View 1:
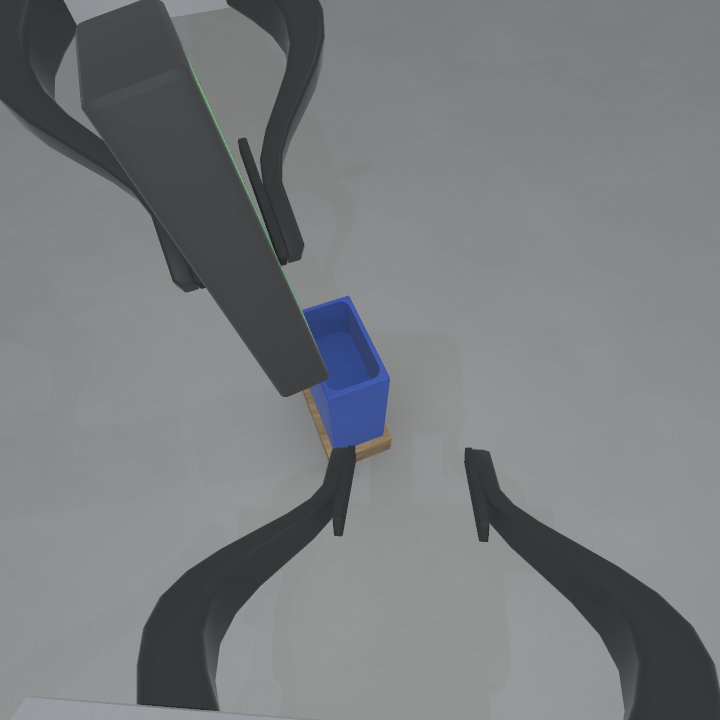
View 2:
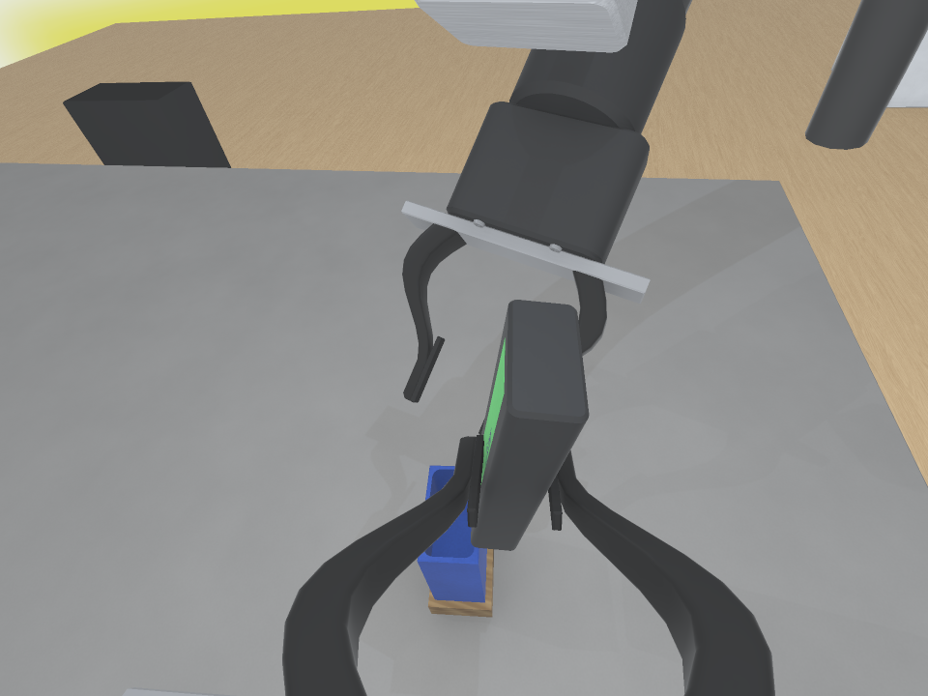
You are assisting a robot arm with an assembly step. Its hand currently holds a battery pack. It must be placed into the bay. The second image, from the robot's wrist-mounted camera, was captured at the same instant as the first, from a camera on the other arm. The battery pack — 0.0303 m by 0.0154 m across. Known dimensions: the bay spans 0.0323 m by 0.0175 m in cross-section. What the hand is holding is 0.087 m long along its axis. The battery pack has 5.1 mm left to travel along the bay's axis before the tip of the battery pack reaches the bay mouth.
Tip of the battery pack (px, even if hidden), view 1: (292, 351)
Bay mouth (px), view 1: (338, 343)
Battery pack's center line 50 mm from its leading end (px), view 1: (225, 228)
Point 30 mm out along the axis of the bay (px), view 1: (334, 282)
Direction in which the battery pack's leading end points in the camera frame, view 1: [0.17, 0.51, 0.84]
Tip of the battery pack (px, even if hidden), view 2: (494, 504)
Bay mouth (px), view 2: (452, 510)
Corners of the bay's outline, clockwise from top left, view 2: (433, 468), (478, 469), (473, 558), (422, 556)
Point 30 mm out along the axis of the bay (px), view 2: (442, 470)
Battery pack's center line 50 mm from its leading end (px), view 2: (517, 437)
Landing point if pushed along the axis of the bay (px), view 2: (495, 510)
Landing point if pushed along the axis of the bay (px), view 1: (294, 359)
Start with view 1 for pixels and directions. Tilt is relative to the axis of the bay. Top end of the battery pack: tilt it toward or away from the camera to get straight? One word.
toward
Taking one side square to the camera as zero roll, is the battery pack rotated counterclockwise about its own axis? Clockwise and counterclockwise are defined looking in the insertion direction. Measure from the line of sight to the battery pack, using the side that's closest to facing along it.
No
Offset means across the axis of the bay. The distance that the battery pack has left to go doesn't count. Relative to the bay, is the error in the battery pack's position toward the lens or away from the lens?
Toward the lens
